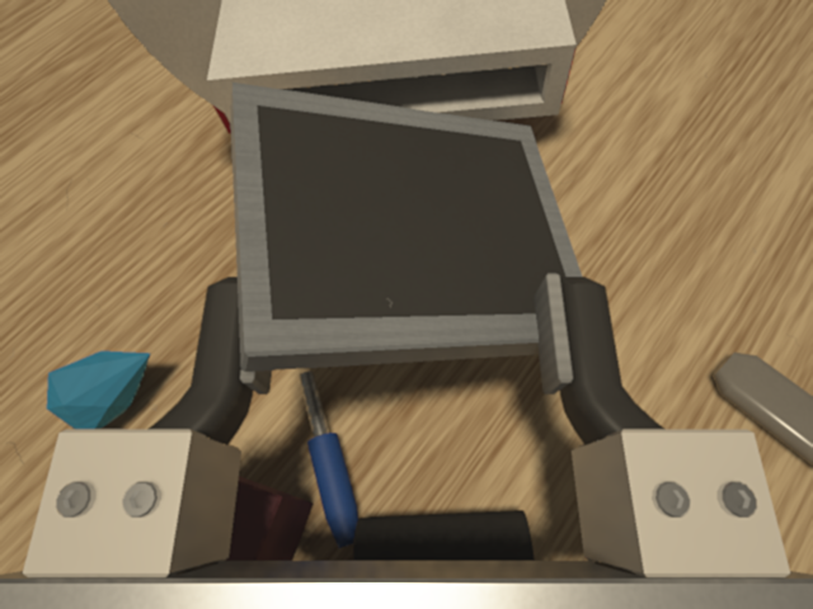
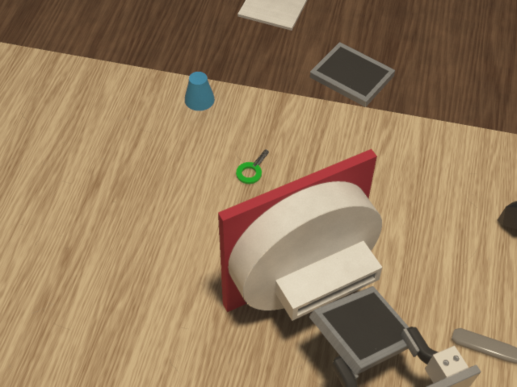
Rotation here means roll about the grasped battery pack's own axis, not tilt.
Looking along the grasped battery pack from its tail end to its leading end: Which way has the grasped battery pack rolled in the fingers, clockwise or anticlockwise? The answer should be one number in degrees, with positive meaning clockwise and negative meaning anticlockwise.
20
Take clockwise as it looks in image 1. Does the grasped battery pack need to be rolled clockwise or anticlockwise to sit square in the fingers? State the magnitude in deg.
20 deg anticlockwise
